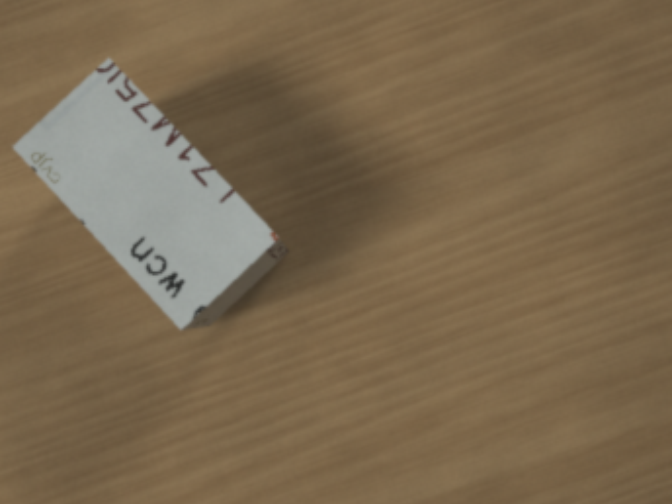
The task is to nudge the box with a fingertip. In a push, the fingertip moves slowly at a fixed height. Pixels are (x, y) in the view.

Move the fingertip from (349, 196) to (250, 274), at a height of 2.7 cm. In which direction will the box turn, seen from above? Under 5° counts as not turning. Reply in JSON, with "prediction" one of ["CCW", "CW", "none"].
{"prediction": "CW"}
